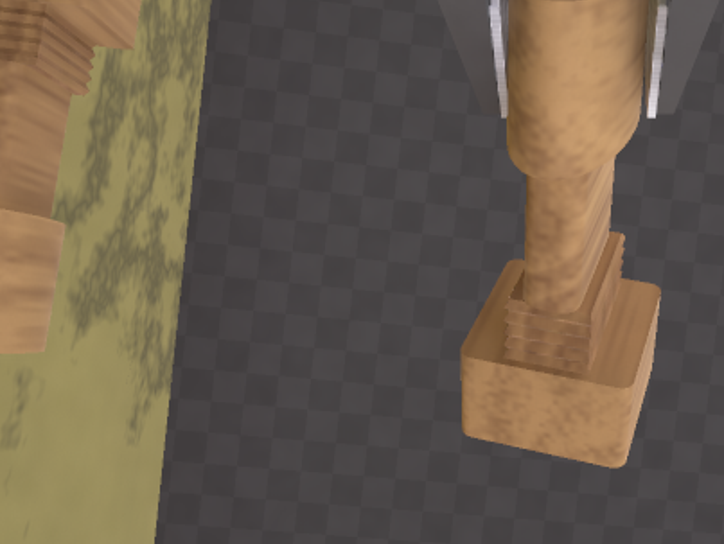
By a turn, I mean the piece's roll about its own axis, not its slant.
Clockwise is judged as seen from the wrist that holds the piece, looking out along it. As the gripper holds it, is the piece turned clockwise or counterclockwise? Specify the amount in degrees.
Clockwise, 14°
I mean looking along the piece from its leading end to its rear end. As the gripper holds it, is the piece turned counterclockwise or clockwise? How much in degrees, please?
Counterclockwise, 14°
